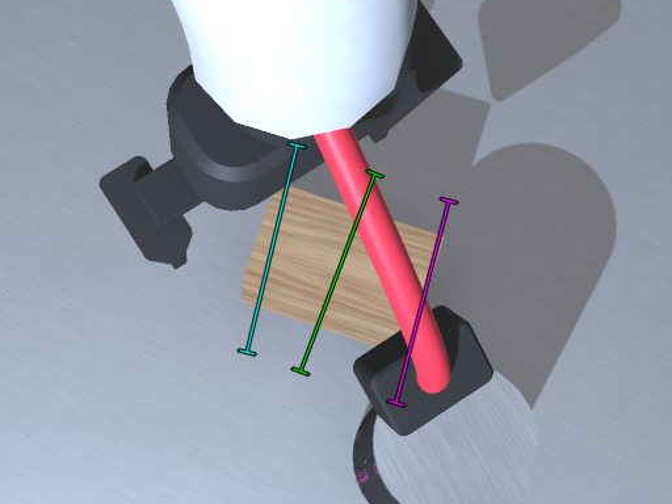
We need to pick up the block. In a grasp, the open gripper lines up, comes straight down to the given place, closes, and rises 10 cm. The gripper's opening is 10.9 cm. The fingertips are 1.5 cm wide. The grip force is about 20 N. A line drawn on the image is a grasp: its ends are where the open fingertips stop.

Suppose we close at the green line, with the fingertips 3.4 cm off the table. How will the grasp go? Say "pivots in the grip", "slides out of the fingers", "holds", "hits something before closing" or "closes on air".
holds
